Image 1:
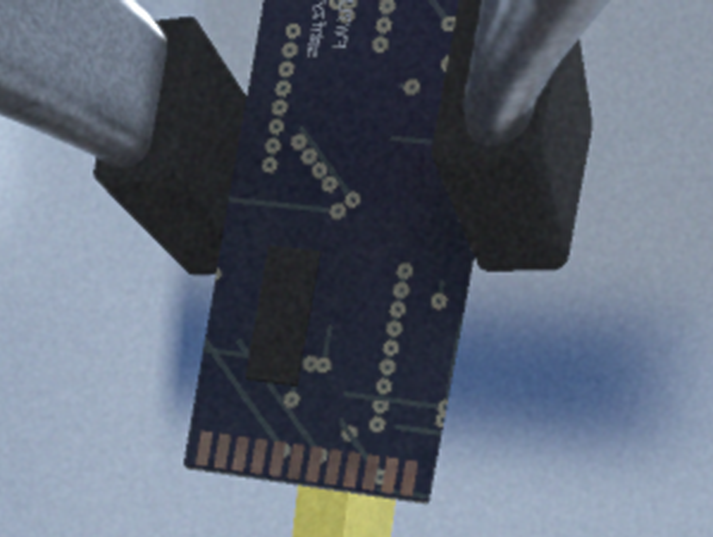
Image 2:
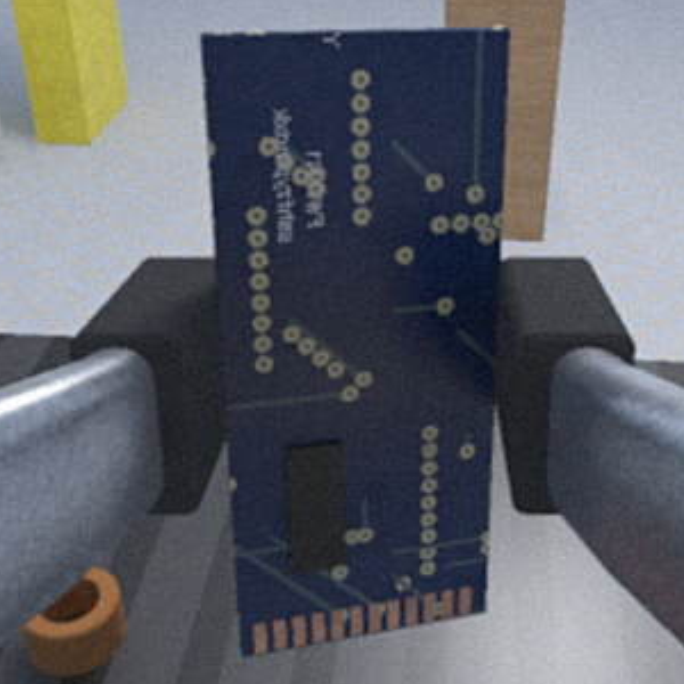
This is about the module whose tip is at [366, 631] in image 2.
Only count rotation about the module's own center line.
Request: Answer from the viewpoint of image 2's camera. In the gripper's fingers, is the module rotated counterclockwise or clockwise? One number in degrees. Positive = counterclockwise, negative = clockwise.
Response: 16
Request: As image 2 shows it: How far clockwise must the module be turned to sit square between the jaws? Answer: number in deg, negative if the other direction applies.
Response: 16
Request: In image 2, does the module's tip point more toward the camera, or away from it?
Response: Away
